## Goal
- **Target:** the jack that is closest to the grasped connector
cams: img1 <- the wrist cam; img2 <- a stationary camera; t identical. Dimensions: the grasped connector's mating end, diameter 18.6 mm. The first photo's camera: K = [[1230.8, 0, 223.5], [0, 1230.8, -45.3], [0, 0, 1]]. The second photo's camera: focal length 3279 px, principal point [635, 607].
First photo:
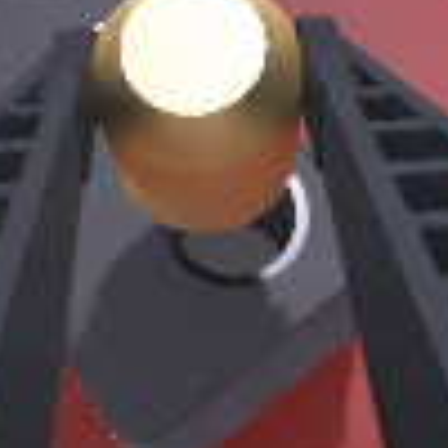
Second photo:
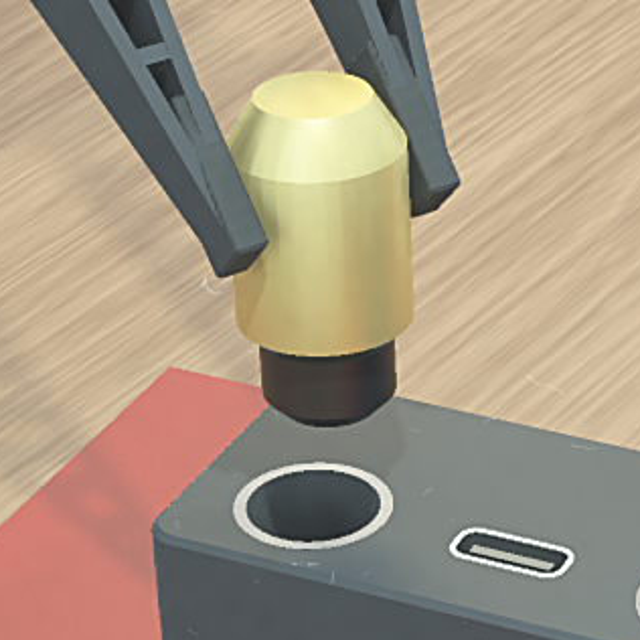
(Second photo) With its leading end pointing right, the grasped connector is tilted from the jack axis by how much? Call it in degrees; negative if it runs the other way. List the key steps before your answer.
Leading end at [330, 404]
30 mm back along its center line: [319, 207]
If it were straight, that would be at [320, 211]
The difference has a component of 0.9 px left
At about 7.53 px/mm, that's 0.9 / 7.53 = 0.1 mm
Its back end leans asin(0.1 / 30) = 0° that way
Answer: 0
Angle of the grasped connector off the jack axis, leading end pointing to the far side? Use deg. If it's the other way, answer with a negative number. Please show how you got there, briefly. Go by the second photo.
If it were straight, the grasped connector would be seen about 59° from end-on
It's seen about 61° from end-on
Its back end leans 61 - 59 = 2° to the far side, so its leading end points to the near side
Answer: -2
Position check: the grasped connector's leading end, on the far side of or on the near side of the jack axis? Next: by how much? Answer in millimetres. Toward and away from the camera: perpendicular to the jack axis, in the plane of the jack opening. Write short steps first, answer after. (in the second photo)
The second photo: leading end at [330, 404], jack at [313, 505]
The first photo: leading end at [210, 174], jack at [234, 213]
Let g be the gap along the axis, d the offset away from the second photo's camera, and s the offset to the right in the second photo
s ≈ 3.2 mm
In the second photo it looks 13.8 mm out along the axis: 0.84 g + 0.54 d = 13.8
In the first photo it looks 5.6 mm out along the axis: 0.3 g - 0.85 d + 0.42 s = 5.6
Solving: g = 16.0 mm, d = 0.6 mm
Answer: 0.6 mm to the far side
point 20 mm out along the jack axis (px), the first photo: [232, 169]
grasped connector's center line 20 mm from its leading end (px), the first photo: [203, 126]
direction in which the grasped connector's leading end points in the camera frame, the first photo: [0.03, 0.46, 0.89]
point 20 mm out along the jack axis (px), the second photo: [306, 383]
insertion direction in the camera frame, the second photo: [-0.01, 0.82, 0.57]
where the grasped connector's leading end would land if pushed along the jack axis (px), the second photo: [336, 501]
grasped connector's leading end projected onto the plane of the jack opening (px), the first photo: [213, 209]
